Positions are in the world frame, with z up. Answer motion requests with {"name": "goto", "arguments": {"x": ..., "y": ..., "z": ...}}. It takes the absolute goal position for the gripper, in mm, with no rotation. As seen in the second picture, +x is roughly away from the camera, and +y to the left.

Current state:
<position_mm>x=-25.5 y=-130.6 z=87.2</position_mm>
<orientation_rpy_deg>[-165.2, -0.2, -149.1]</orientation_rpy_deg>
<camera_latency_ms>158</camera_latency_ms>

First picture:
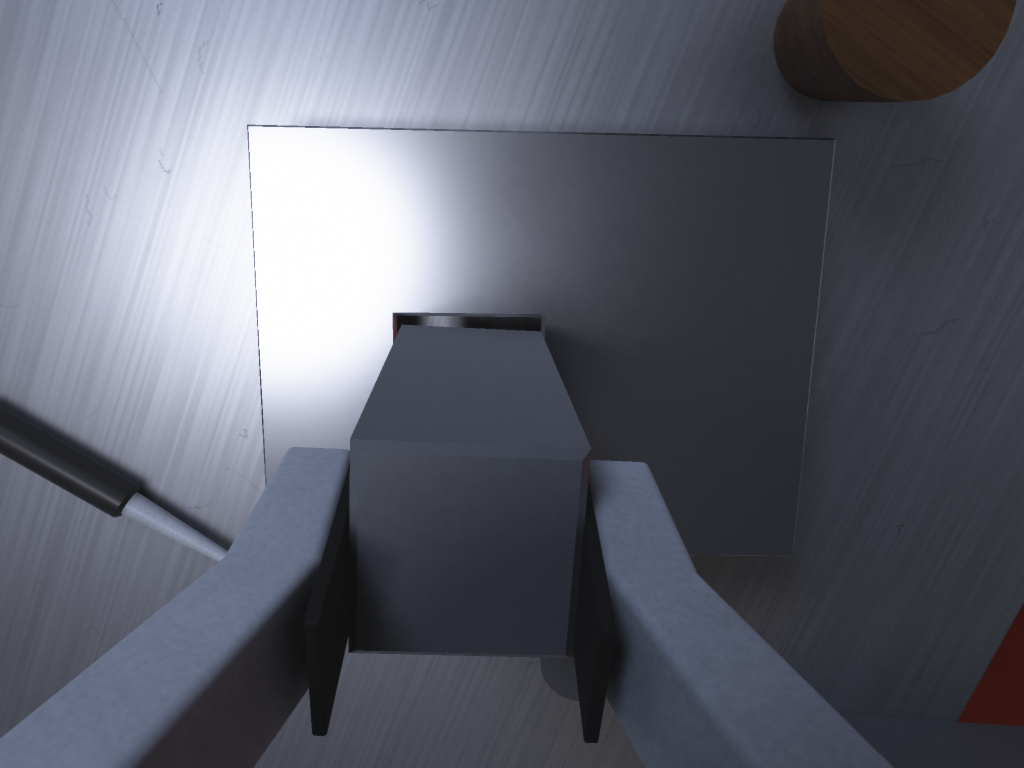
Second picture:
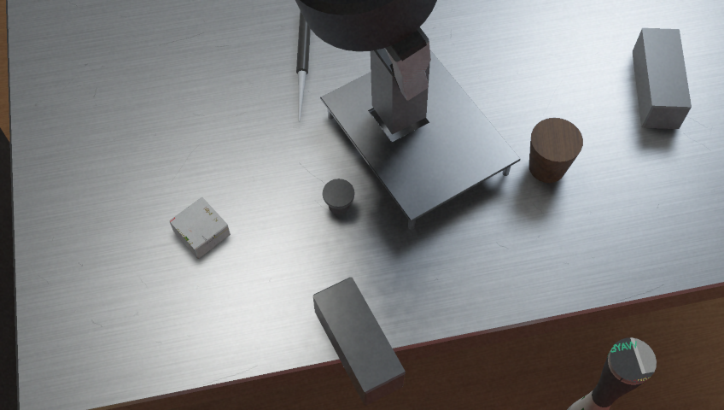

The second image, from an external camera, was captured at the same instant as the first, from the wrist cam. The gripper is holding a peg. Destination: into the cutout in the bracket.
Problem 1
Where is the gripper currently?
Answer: x=-25.5 y=-130.6 z=87.2
